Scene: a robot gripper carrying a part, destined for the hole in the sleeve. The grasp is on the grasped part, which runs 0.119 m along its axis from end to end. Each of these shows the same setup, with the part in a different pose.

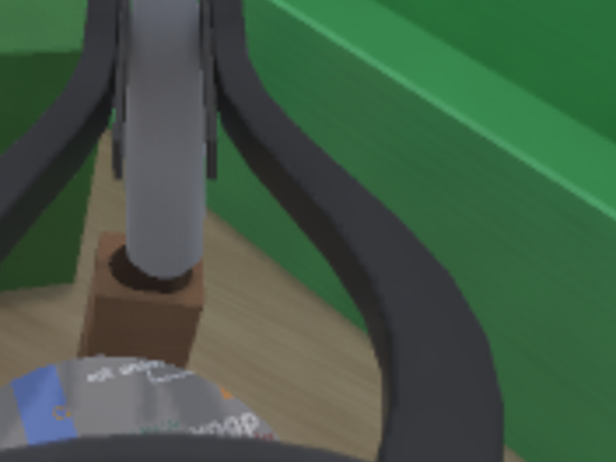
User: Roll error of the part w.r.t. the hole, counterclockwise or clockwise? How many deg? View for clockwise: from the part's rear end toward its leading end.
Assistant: 0.0°

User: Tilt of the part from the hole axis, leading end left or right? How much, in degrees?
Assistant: 9.3° right

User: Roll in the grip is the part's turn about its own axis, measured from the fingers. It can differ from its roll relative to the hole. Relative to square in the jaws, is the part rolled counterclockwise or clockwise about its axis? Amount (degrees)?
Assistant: 0.0°

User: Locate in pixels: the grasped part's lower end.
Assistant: (164, 265)

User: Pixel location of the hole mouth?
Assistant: (150, 268)

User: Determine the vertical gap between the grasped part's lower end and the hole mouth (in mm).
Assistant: 1.5

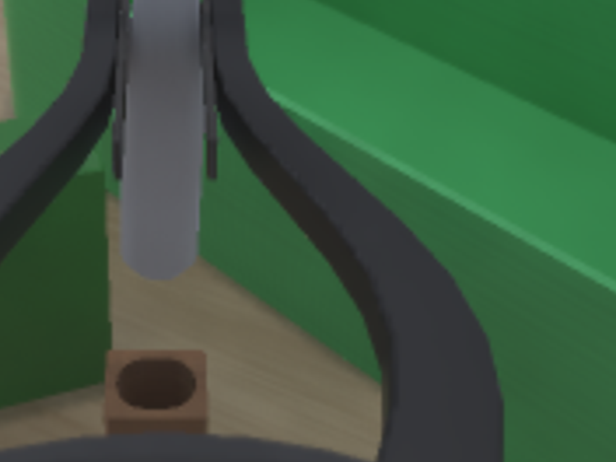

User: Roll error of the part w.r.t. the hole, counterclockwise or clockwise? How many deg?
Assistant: 0.0°

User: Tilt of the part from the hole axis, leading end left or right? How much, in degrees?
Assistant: 1.3° left

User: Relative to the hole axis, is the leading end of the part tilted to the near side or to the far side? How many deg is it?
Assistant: 0.7° to the near side

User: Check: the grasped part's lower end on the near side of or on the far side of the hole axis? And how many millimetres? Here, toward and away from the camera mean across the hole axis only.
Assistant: 4.3 mm to the far side

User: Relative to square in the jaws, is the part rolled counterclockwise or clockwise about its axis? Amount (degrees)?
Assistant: 0.0°

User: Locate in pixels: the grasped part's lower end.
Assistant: (158, 267)

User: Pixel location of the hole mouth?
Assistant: (156, 383)

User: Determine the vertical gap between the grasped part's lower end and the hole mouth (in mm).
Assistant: 27.1

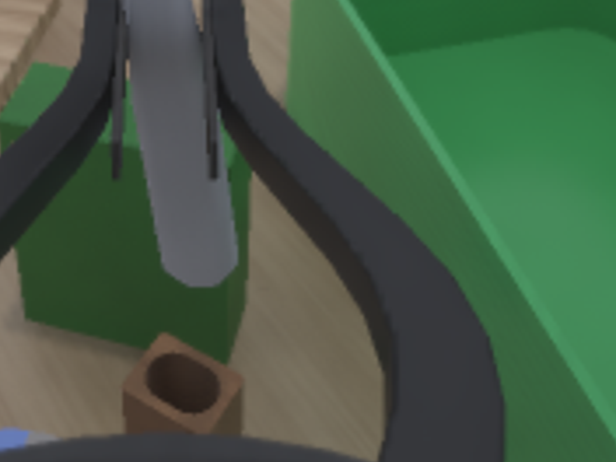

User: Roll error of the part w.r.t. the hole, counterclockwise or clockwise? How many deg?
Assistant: 26.4° counterclockwise

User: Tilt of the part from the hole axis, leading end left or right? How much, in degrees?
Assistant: 6.8° right

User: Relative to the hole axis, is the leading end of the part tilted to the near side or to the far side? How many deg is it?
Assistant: 5.1° to the near side

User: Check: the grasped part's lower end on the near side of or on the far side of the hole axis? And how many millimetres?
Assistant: 1.6 mm to the far side

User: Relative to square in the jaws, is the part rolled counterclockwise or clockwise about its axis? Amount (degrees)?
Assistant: 7.6° clockwise

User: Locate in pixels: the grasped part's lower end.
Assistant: (203, 274)

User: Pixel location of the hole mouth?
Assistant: (182, 382)

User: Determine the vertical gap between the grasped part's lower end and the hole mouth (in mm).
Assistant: 29.2

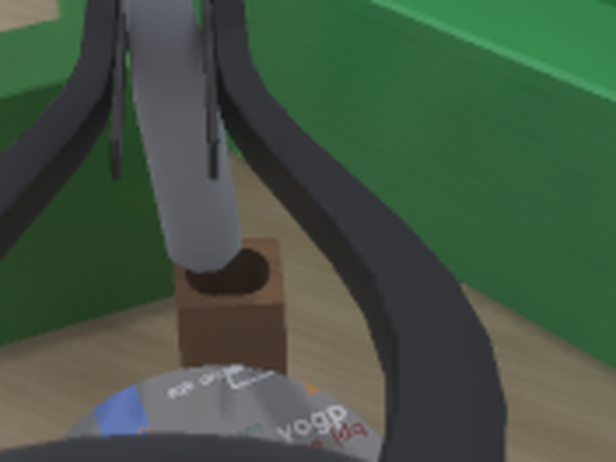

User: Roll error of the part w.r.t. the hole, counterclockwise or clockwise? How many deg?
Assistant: 1.7° counterclockwise

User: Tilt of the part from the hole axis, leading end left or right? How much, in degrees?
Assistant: 4.5° right

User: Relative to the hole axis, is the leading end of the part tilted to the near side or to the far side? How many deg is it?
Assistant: 0.5° to the far side

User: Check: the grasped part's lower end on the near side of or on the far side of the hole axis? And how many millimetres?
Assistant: 2.5 mm to the far side

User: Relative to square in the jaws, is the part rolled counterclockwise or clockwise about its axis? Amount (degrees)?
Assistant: 1.8° counterclockwise

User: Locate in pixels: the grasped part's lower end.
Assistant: (207, 259)

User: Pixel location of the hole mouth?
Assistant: (227, 271)

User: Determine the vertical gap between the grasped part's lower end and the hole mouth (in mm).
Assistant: 0.7

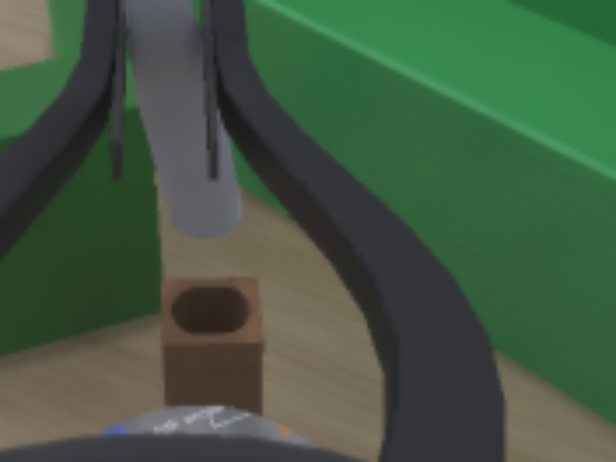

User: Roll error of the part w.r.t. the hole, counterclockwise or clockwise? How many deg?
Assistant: 1.1° clockwise

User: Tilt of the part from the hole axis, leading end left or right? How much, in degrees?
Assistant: 6.6° right

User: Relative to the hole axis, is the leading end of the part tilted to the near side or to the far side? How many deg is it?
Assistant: 7.7° to the far side

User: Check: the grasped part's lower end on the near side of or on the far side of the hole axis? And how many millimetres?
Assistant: 6.0 mm to the far side

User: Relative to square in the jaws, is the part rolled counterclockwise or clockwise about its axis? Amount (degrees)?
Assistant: 0.3° clockwise

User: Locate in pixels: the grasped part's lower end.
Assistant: (208, 224)

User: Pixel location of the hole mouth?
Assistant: (210, 309)

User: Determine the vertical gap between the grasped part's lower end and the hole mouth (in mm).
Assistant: 17.5

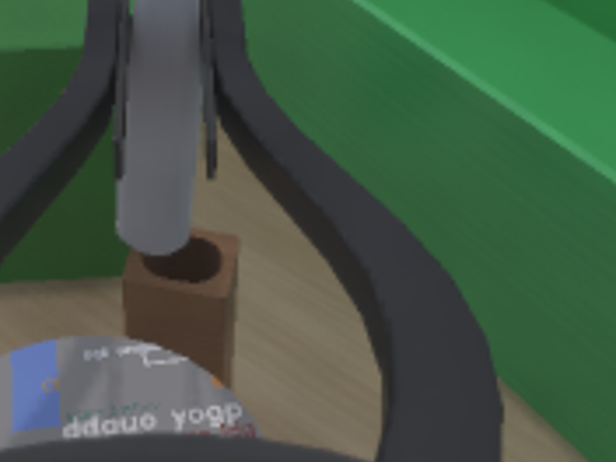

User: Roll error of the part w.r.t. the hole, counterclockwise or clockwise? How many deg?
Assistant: 1.1° clockwise

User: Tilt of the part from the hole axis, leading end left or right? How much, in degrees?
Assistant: 2.8° left

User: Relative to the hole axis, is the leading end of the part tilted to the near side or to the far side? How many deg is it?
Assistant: 5.8° to the far side

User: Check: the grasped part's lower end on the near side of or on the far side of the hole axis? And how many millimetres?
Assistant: 2.3 mm to the far side

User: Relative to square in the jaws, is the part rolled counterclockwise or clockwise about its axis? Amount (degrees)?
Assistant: 14.0° clockwise

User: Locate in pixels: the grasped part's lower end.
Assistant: (152, 241)

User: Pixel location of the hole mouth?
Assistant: (182, 257)

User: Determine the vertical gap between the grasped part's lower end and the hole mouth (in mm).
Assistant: 1.6
